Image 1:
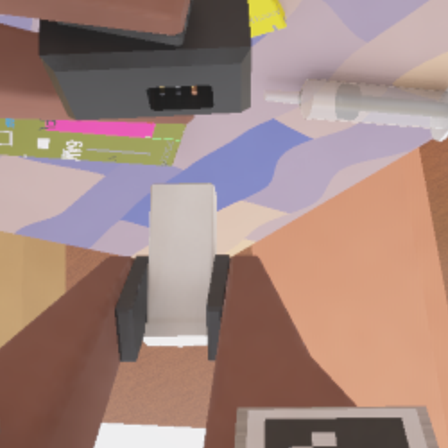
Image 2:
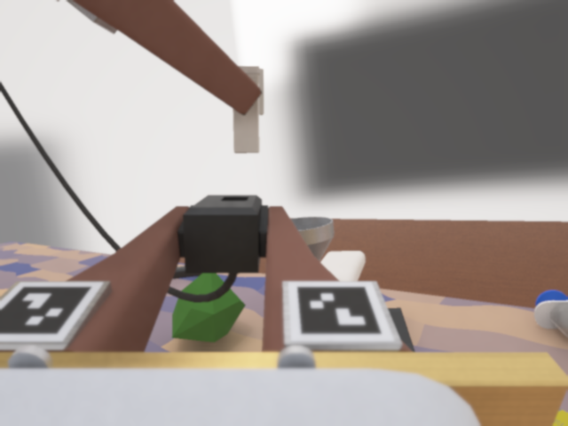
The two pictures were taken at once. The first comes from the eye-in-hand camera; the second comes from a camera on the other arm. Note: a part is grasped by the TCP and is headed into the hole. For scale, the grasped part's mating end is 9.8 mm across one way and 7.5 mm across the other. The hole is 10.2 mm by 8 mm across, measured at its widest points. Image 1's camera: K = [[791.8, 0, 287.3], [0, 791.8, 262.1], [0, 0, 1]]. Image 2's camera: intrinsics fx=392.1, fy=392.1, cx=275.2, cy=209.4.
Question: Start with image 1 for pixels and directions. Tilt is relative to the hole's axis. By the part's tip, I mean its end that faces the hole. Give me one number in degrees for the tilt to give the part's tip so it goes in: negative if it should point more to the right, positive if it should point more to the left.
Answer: +4°
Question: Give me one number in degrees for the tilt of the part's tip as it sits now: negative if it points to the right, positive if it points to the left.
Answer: -4°
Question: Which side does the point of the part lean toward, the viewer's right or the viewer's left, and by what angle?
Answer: The viewer's right, 4°
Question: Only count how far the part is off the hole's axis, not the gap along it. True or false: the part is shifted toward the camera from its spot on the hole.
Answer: False
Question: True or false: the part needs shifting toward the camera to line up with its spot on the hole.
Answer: True
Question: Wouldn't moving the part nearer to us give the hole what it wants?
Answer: Yes
